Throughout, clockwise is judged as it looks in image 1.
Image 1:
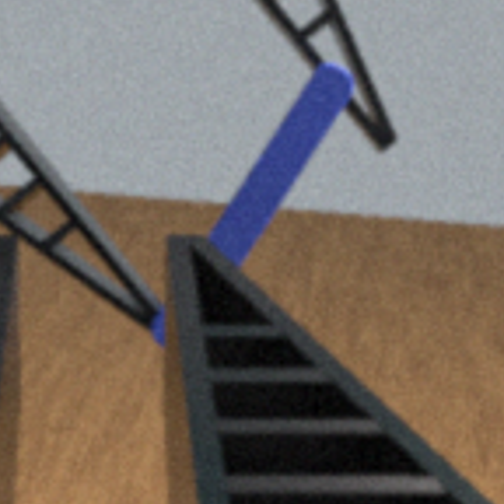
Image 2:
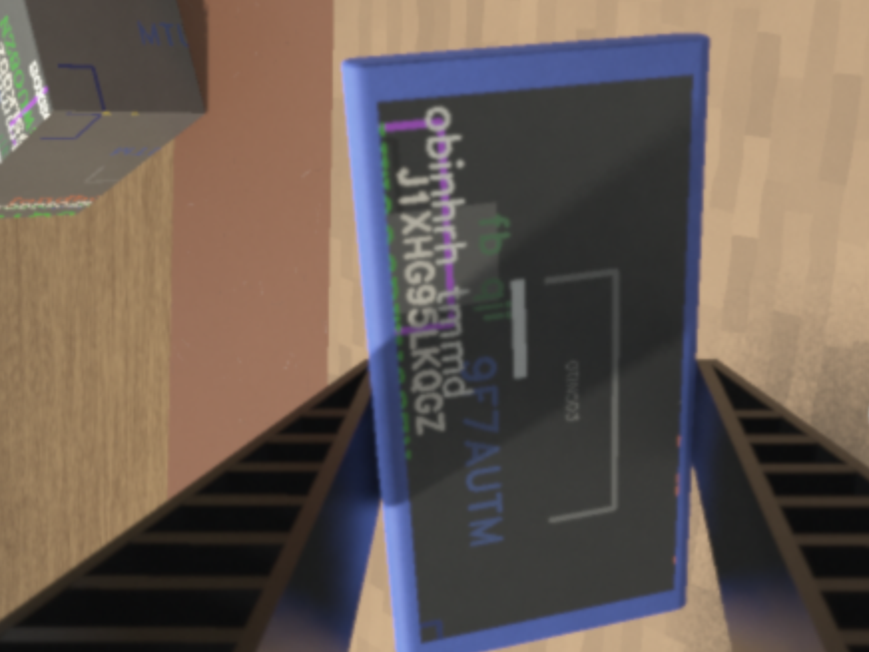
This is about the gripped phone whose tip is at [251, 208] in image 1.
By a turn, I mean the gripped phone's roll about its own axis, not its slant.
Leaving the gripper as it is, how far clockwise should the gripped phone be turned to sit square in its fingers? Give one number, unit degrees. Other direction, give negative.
18.3

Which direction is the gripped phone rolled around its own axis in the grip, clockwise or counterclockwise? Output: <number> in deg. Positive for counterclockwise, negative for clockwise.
18.3
